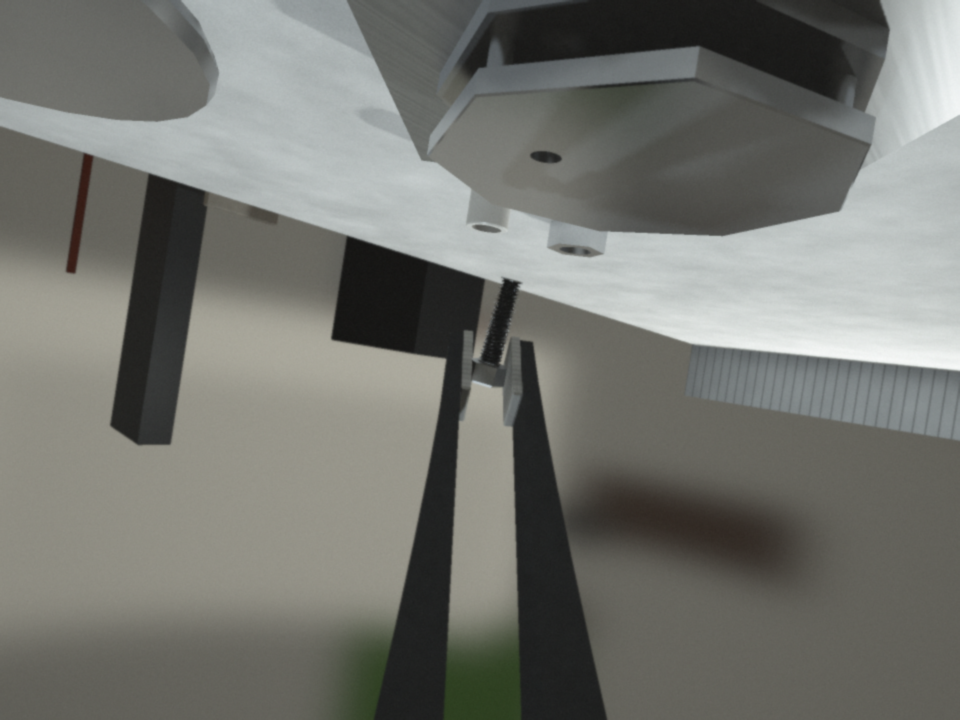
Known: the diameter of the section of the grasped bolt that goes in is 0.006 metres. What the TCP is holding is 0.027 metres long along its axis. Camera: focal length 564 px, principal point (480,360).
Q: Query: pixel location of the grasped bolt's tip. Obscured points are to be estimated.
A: (512,279)

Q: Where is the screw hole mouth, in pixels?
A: (545,157)

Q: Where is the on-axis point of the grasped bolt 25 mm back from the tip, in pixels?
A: (486,374)

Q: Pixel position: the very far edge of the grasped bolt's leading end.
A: (512,279)

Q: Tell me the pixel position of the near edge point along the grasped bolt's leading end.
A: (511,279)

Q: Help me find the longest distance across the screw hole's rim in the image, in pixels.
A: 32 px

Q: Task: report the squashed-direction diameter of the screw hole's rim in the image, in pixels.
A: 12 px

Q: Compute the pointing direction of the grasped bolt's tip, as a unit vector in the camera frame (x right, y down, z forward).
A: [0.26, -0.95, -0.15]

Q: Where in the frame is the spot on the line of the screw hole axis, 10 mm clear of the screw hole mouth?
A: (539,201)

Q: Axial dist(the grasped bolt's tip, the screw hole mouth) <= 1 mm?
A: No

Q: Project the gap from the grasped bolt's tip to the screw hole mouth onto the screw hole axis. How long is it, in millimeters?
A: 26.5 mm

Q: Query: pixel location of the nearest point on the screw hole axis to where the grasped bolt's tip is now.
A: (527,272)

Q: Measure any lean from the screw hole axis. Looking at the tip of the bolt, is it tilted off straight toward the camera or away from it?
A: Toward

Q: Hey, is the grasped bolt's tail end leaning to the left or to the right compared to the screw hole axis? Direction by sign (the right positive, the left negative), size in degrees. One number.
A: -7

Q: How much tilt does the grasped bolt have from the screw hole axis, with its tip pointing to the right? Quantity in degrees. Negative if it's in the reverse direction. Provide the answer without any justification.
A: 7

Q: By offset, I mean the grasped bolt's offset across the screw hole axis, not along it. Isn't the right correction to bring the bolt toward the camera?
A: Yes

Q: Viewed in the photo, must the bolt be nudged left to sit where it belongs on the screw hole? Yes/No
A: No

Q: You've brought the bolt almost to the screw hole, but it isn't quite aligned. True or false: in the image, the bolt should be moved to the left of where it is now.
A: False
